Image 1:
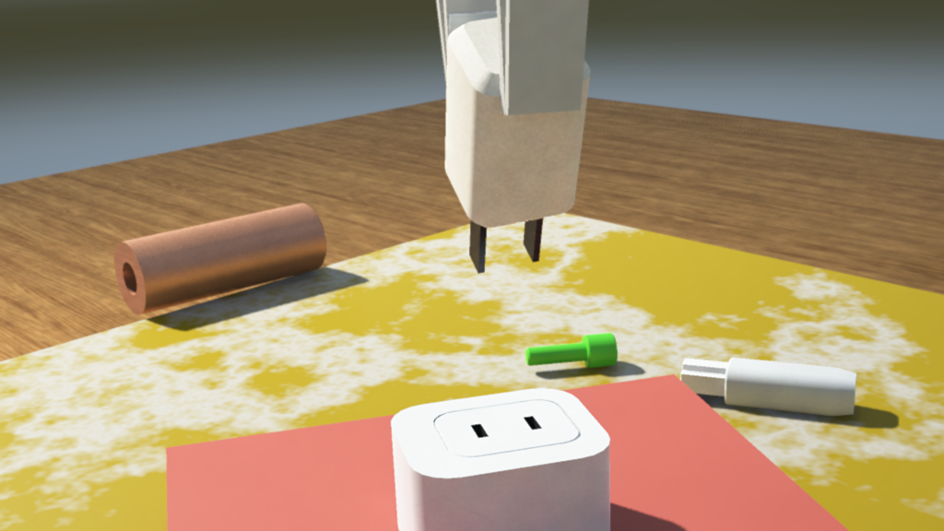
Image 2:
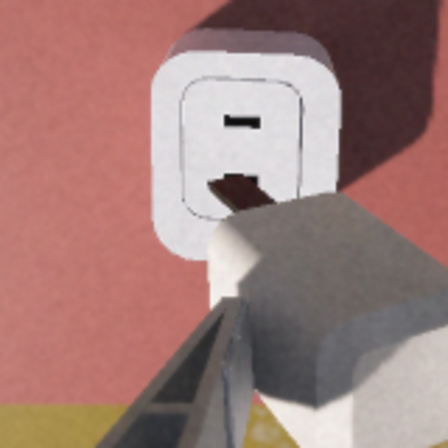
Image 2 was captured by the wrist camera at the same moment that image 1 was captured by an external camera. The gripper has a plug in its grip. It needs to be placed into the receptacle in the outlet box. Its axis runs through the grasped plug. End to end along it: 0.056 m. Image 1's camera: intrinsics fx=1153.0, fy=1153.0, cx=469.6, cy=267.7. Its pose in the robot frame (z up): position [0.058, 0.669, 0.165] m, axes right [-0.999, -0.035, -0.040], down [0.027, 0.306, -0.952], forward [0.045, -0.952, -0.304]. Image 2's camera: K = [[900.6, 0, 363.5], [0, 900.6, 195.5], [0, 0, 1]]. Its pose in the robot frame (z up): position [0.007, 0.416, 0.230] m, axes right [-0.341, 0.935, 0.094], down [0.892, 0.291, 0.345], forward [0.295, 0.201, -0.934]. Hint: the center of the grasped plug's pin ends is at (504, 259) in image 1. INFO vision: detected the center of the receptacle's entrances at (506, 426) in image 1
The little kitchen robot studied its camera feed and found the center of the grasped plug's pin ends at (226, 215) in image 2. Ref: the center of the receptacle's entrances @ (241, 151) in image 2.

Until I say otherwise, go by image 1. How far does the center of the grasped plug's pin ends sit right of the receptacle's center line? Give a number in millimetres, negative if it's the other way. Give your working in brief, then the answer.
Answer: Tip at (504, 259), receptacle at (506, 426)
Gap along the axis ≈ 40.0 mm
Pushed straight in, it lands at (509, 423)
Its miss has a component of 3.3 px right
Scale that way ≈ 4.33 px/mm
Offset = 3.3 / 4.33 = 0.8 mm
Answer: 0.8
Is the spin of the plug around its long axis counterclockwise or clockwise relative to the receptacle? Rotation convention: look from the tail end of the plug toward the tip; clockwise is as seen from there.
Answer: Counterclockwise
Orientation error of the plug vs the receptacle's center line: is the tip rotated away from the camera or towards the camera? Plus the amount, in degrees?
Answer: 26 degrees away
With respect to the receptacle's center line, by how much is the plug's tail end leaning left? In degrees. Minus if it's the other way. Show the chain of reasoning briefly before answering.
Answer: Tip at (504, 259)
30 mm back along its center line: (511, 151)
If it were straight, that would be at (499, 124)
The difference has a component of 10.5 px right
At about 4.81 px/mm, that's 10.5 / 4.81 = 2.2 mm
Its tail end leans asin(2.2 / 30) = 4° that way, so its tip points left
Answer: -4
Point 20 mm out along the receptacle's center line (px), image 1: (503, 345)
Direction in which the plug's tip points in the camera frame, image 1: [-0.03, 0.72, 0.69]
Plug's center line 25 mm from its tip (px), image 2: (295, 281)
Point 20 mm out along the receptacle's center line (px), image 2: (238, 182)
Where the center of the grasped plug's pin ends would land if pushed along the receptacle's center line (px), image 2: (235, 145)
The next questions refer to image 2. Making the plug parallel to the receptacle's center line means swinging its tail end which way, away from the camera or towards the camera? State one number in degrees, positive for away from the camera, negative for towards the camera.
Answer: 0
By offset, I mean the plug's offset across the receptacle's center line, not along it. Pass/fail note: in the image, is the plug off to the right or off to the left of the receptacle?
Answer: Off to the left
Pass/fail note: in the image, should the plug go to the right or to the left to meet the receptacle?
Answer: To the right
